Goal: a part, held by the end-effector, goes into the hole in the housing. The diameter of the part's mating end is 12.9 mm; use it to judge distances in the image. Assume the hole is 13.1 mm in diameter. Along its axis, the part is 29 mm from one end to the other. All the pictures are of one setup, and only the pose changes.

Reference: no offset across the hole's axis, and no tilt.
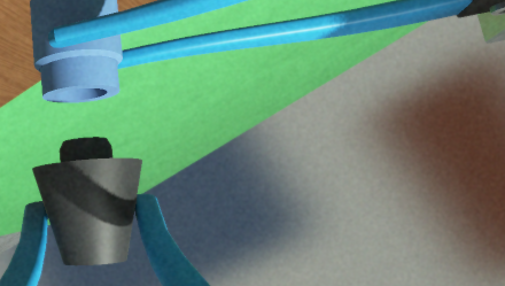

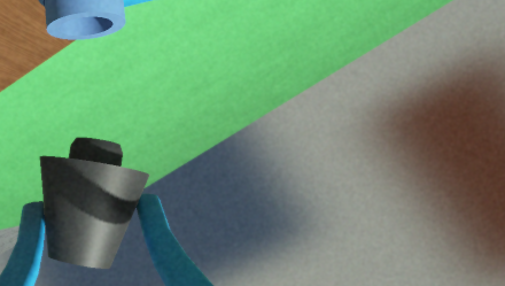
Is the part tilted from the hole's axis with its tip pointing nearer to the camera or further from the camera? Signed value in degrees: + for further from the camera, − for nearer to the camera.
-1
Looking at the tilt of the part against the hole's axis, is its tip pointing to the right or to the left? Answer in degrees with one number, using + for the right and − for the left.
14
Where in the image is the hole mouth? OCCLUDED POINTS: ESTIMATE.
[85, 26]

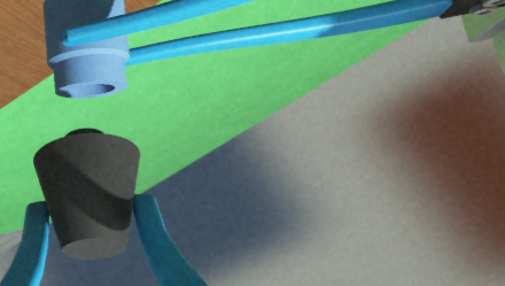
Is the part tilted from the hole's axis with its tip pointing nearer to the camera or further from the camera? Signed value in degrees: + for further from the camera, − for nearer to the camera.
21
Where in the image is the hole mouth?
[90, 90]
